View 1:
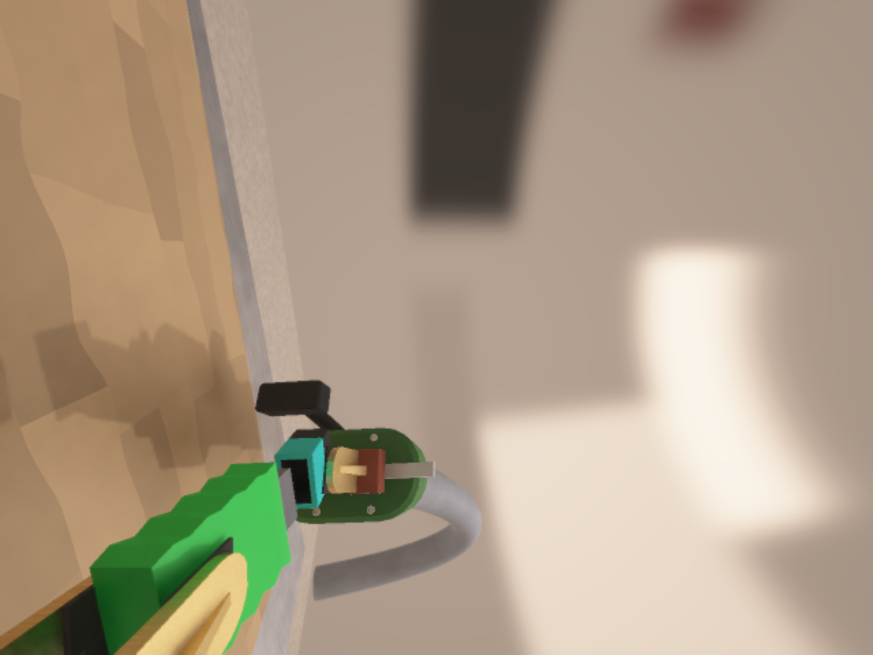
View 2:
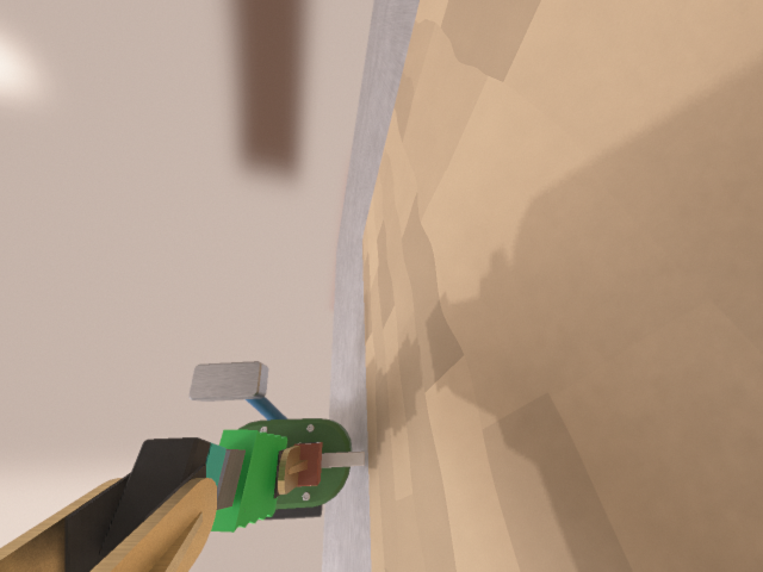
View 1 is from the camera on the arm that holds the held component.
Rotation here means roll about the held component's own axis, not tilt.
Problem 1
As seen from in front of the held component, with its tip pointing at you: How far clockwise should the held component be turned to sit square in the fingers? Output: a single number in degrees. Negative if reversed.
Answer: -4
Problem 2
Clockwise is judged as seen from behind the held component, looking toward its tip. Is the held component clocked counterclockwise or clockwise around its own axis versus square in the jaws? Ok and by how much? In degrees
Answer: Counterclockwise, 4 degrees
